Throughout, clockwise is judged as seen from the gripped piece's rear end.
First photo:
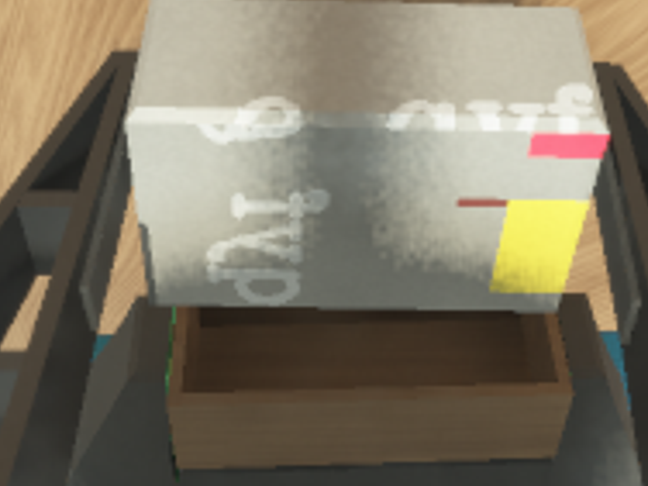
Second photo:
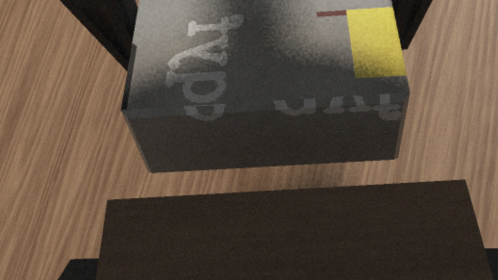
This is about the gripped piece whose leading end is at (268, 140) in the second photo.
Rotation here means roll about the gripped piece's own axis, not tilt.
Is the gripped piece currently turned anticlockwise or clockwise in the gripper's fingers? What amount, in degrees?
anticlockwise, 2°
